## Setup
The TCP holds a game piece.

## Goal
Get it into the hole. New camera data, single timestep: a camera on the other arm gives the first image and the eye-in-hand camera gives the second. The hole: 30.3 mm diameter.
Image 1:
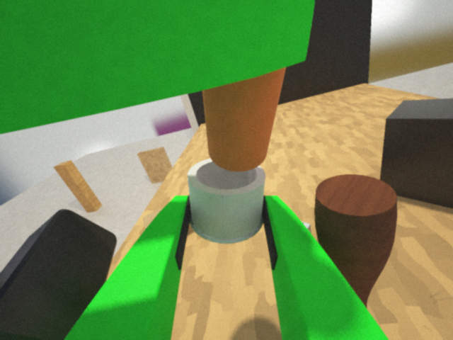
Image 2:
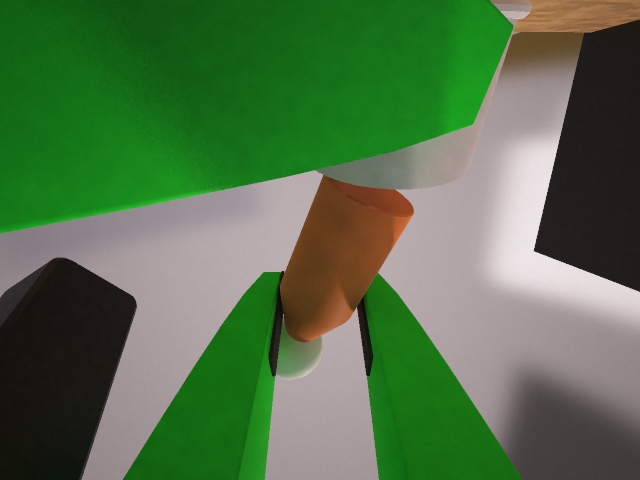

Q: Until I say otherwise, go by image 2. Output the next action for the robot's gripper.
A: Tilt the game piece's tail end 19 degrees to the right and 10 degrees away from the viewer, pivoting on its leading end. Shift the game piece 2 mm to the right and 5 mm toward the viewer. Then guide it straight in.
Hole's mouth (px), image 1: (226, 172)
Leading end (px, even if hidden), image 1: (237, 150)
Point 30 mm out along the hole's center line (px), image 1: (226, 111)
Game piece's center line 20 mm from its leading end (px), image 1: (239, 113)
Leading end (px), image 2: (370, 188)
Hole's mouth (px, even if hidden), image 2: (383, 153)
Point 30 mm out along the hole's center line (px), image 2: (370, 249)
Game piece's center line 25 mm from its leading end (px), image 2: (336, 257)
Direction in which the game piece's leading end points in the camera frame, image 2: [0.35, -0.80, -0.49]
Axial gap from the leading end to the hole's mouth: 12 mm
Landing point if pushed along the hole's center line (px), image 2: (375, 146)
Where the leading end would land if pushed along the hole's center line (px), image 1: (236, 172)
